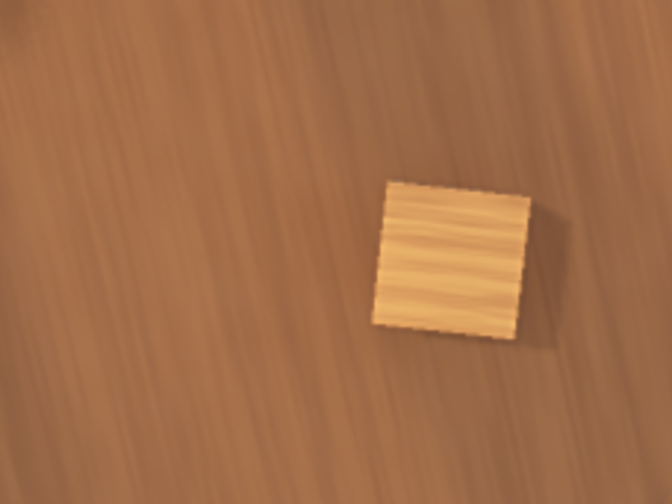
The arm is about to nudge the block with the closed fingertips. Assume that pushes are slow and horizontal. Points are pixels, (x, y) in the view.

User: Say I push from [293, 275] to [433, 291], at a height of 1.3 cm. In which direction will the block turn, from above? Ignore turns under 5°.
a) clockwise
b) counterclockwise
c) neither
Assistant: b
